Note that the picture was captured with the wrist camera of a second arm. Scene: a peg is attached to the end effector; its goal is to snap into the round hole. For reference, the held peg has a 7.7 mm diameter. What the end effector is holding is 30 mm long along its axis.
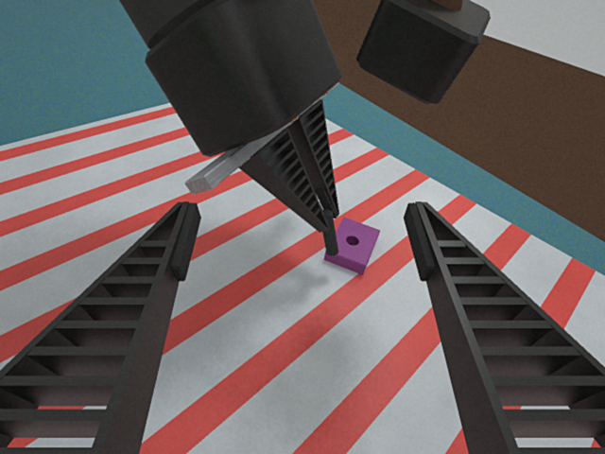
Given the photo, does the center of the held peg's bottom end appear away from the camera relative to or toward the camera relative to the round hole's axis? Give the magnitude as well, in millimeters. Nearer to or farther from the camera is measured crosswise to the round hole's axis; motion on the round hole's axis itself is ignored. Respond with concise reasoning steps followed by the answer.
Leading end at (332,252), round hole at (352,240)
Gap along the axis ≈ 9.3 mm
Pushed straight in, it lands at (330,262)
Its miss has a component of 26.8 px toward the camera
Scale that way ≈ 1.1 px/mm
Offset = 26.8 / 1.1 = 24.4 mm
=> Toward, 24.4 mm
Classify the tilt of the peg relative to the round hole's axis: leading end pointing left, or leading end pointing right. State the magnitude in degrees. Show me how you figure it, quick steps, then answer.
Leading end at (332,252)
30 mm back along its center line: (325,212)
If it were straight, that would be at (341,217)
The difference has a component of 16.5 px left
At about 1.77 px/mm, that's 16.5 / 1.77 = 9.3 mm
Its rear end leans asin(9.3 / 30) = 18° that way, so its leading end points right
=> Right, 18°
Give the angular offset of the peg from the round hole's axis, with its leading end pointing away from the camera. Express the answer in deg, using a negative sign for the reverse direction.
-5
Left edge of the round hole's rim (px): (345,238)
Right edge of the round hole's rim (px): (359,242)
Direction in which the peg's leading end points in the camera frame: [0.19, 0.82, 0.54]
